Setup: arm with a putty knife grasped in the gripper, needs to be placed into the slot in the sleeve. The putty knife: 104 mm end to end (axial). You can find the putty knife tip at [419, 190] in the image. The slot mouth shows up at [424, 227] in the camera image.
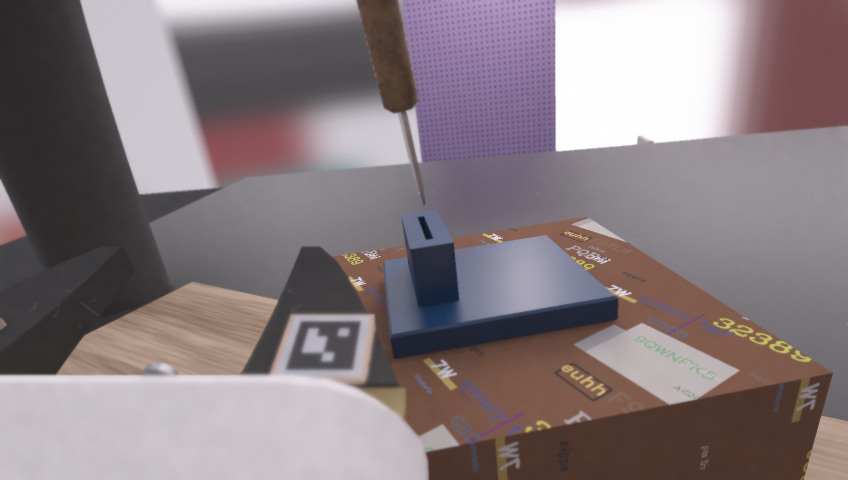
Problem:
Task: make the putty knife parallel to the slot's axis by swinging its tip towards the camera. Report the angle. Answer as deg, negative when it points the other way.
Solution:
14
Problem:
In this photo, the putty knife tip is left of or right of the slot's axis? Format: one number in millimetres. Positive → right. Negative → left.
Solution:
-0.2
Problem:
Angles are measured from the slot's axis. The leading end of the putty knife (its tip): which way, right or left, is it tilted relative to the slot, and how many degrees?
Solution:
Right, 5°
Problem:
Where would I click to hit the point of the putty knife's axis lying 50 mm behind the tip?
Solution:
[386, 45]
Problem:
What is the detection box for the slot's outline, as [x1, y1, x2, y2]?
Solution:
[417, 216, 433, 239]
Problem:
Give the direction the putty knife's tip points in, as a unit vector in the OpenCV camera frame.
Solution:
[0.19, 0.80, 0.57]
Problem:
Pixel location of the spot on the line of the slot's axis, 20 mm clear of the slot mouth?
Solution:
[418, 174]
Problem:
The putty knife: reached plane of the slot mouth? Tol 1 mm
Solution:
No
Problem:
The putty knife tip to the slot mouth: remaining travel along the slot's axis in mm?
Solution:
14.2 mm
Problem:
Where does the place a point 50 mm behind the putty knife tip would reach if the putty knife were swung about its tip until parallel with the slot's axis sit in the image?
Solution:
[401, 40]
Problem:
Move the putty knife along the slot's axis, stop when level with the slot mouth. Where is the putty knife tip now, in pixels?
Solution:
[424, 227]
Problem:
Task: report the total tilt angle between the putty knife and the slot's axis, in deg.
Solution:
15°
